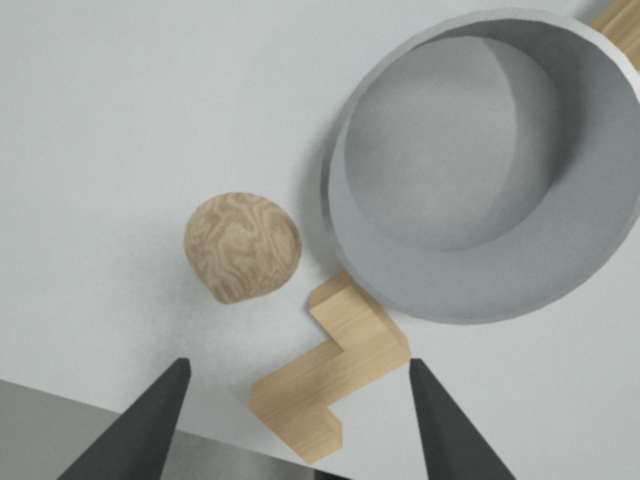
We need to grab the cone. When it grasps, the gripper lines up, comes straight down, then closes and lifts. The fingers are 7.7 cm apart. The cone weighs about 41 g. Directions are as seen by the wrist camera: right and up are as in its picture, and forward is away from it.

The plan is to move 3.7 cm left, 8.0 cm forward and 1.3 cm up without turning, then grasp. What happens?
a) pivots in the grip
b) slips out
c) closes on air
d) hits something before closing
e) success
b

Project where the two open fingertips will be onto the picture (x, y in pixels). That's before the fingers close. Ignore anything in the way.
(161, 301) and (309, 301)

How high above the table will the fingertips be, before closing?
3.1 cm

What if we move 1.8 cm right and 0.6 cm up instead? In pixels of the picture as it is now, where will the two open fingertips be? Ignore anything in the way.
(241, 350) and (460, 350)

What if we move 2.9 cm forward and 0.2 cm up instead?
(209, 343) and (396, 343)
